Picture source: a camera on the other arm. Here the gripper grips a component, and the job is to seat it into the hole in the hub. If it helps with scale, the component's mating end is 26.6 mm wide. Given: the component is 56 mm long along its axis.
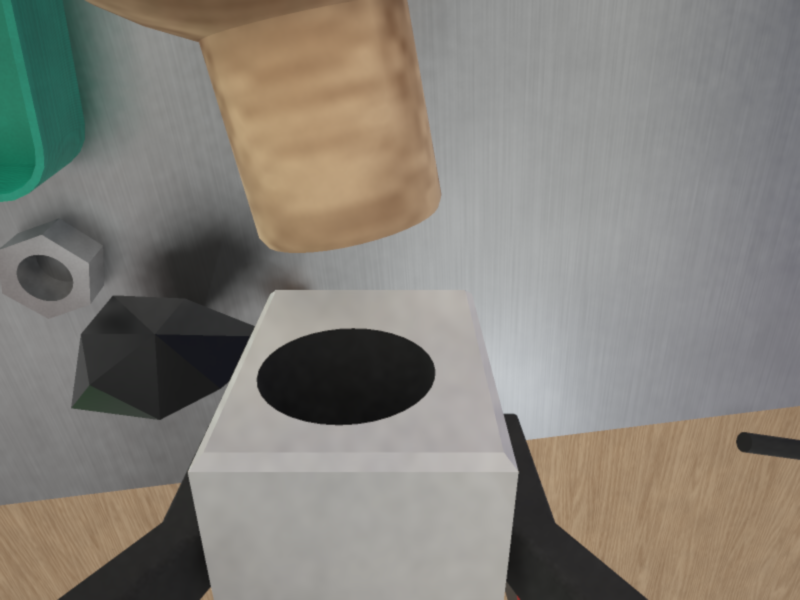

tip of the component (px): (352, 220)
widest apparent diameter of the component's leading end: 175 px
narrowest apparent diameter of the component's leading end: 44 px
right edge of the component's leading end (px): (437, 201)
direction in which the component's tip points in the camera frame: [0.20, 0.90, 0.39]
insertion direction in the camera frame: [0.00, 0.90, 0.44]
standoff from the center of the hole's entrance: 21.9 mm
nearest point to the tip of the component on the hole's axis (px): (340, 233)
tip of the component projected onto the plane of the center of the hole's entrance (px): (356, 351)
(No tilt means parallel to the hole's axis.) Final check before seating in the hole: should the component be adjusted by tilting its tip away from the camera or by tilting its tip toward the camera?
It should be adjusted by tilting its tip 4° away from the camera.
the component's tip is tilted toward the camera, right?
yes
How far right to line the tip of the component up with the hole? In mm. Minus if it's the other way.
-1.7
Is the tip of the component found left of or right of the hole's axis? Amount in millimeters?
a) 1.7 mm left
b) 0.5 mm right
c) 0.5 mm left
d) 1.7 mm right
d
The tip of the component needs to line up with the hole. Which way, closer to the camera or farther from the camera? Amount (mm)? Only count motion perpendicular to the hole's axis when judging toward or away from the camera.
closer, 5.4 mm
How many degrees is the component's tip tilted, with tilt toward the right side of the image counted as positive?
11°
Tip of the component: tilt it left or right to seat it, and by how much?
Left by 11°
